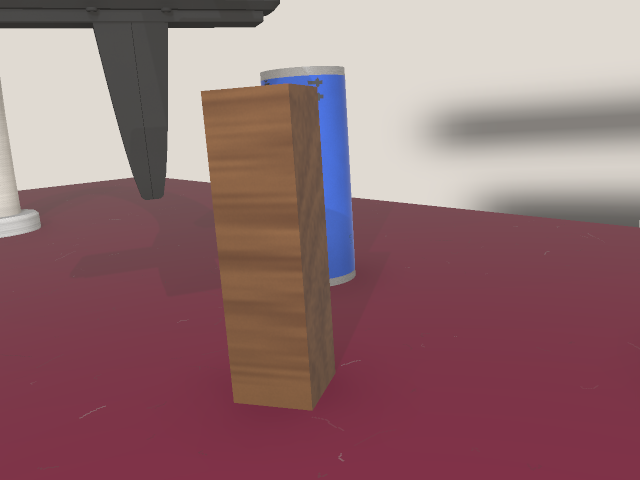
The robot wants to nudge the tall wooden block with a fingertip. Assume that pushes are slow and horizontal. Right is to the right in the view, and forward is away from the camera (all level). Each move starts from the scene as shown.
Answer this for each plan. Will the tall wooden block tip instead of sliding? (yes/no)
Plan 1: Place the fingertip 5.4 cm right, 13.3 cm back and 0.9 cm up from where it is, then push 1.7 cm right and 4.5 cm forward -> yes
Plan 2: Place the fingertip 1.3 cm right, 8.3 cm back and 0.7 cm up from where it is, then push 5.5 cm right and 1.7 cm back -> yes
